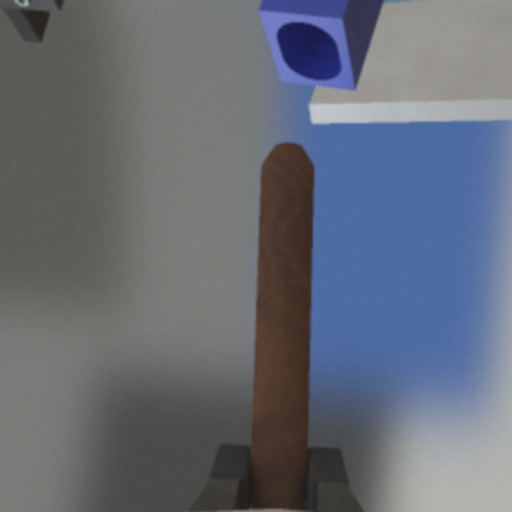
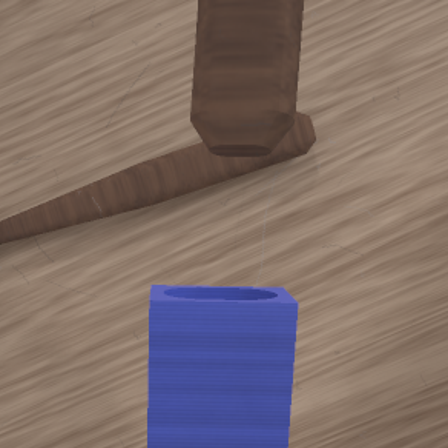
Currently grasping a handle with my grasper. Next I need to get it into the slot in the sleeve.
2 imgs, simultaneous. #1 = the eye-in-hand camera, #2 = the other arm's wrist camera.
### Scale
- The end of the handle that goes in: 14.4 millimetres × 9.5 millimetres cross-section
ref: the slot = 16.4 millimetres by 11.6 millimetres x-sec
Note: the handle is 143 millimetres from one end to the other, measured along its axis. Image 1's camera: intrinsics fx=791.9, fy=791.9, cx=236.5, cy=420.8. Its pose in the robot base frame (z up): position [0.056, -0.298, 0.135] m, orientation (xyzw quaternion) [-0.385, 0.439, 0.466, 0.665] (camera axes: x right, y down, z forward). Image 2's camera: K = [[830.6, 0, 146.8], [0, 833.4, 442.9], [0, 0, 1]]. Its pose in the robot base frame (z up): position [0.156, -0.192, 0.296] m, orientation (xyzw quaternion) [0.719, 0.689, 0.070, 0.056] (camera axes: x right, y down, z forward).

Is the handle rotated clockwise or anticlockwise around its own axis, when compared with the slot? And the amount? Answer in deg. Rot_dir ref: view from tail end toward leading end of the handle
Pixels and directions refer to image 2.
12° clockwise
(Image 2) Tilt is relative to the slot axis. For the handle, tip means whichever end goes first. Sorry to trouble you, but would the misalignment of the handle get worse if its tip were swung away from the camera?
No
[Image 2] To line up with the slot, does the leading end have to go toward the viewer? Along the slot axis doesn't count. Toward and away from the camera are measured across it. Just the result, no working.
Yes
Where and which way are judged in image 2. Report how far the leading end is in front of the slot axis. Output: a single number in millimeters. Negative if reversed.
-1.6
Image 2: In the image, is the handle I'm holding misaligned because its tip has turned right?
No
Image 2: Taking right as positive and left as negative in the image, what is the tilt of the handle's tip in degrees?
-2°
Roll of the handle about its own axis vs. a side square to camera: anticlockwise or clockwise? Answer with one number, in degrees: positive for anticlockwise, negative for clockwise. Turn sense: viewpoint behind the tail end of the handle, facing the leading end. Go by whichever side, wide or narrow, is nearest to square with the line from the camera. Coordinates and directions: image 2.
-8
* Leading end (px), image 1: [288, 154]
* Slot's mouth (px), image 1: [309, 52]
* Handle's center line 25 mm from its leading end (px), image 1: [284, 286]
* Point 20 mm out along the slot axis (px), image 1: [277, 150]
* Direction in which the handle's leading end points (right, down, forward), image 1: [0.04, -0.99, 0.16]
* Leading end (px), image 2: [239, 150]
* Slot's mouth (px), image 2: [220, 293]
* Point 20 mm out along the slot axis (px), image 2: [226, 144]
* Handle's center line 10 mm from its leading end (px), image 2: [245, 76]
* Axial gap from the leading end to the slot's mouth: 19.3 mm
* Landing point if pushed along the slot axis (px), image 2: [233, 292]
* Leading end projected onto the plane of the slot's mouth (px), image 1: [318, 60]
